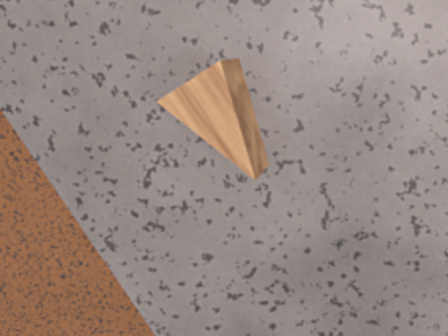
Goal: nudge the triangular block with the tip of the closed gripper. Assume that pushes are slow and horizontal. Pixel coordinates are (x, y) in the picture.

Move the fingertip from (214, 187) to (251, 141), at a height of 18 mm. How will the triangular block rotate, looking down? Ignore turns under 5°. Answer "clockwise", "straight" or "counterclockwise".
counterclockwise
